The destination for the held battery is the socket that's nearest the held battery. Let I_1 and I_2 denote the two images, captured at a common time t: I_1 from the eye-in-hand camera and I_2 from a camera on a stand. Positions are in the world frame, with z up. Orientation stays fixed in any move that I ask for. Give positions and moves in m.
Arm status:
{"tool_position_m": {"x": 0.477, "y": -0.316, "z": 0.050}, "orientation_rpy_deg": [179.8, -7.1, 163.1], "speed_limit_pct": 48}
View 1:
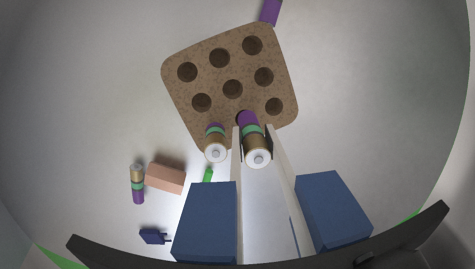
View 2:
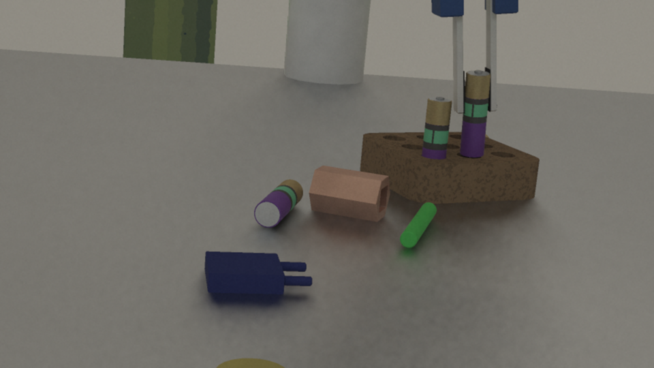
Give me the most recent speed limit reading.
48%
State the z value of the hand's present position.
0.050 m
